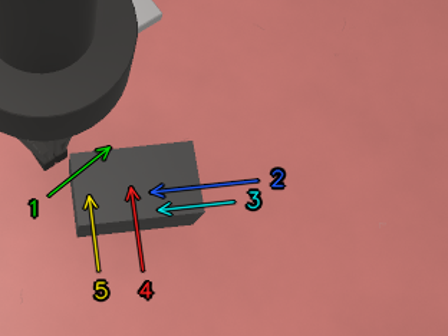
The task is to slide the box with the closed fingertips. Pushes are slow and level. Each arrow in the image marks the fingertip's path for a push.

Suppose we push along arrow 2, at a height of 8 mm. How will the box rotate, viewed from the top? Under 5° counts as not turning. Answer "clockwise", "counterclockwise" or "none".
none

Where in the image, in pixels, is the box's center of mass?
(133, 190)

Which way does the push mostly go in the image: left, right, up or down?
left

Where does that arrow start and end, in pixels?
From (257, 180) to (151, 192)
